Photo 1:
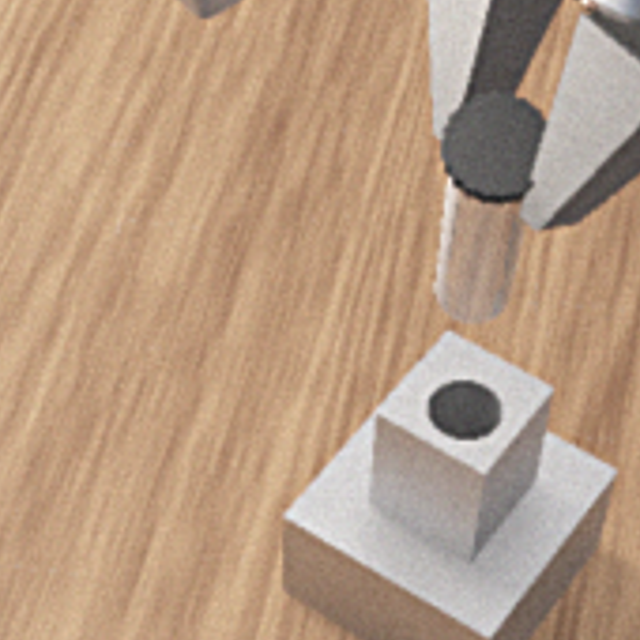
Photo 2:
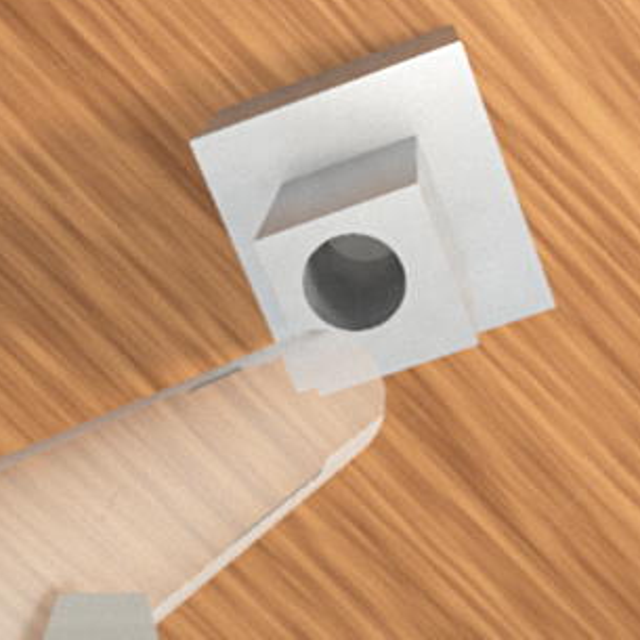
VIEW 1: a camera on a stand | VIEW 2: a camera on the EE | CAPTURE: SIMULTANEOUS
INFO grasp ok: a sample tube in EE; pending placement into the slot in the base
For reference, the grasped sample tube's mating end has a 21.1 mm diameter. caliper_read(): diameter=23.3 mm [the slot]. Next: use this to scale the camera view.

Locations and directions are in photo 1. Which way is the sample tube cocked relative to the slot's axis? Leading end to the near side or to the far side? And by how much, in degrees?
Far side, 22°
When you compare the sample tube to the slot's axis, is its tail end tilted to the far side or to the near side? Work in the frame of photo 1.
Near side
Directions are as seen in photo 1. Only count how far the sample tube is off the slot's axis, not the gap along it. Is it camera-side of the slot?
Yes.
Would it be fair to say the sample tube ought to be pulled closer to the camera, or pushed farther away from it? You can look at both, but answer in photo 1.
pushed
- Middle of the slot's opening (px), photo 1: [464, 410]
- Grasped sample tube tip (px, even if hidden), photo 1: [473, 289]
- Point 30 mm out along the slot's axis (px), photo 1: [473, 346]
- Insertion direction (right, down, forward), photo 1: [-0.05, 0.62, 0.78]
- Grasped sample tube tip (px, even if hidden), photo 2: [325, 393]
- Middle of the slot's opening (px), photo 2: [354, 282]
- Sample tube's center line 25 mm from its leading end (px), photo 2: [258, 434]
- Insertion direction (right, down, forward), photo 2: [0.03, -0.22, 0.97]
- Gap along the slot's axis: 59.3 mm
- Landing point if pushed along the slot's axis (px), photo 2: [348, 264]
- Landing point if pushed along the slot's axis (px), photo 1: [455, 418]
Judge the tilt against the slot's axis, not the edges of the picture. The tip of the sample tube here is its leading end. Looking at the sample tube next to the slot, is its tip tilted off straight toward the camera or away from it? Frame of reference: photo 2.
Its tip is tilted off away from the camera.
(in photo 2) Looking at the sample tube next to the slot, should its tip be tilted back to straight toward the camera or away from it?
Its tip should be tilted back toward the camera.
